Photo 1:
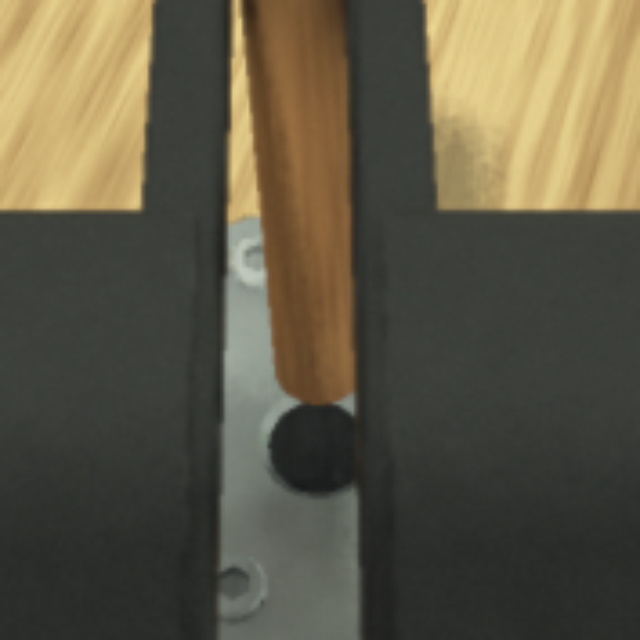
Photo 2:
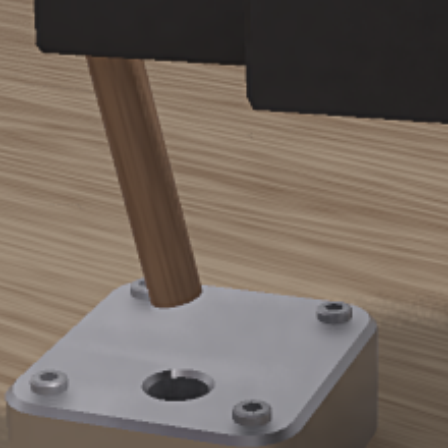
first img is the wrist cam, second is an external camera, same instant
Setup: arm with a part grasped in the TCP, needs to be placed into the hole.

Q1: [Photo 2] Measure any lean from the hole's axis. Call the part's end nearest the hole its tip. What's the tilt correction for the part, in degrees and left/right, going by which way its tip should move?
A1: 11° left
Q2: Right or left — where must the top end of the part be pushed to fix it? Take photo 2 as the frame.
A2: It must be pushed to the right.
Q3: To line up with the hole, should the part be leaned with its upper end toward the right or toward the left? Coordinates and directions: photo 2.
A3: Its upper end should be leaned toward the right.
